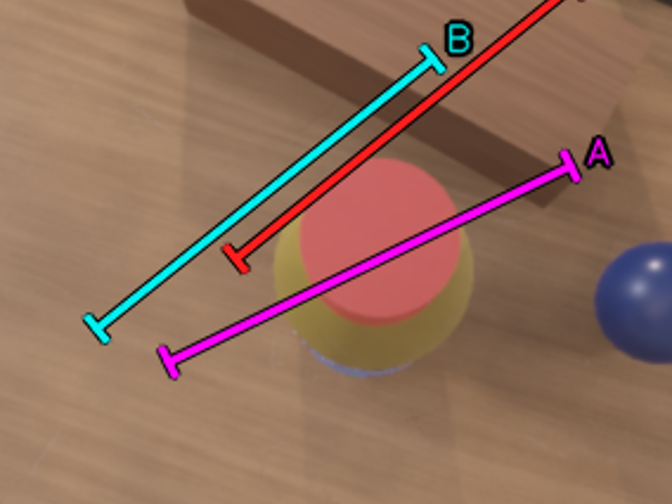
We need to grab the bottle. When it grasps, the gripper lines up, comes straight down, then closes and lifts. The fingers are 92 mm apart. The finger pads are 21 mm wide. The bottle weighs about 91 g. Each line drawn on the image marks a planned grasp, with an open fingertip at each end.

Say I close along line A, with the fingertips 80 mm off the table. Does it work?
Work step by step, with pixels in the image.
Open fingertips: (168, 362) and (570, 166)
Way in: clear.
The fingers overlap it by 23 mm from their tips.
Width at the pads: 33 mm
Once gripped, the pads press on it about 30° from head-on.
Weight: about 91 g
Center of mass: (369, 287), 0 mm horizontally from the middle of where it's gripped
The pads can hold that.
Answer: Yes.
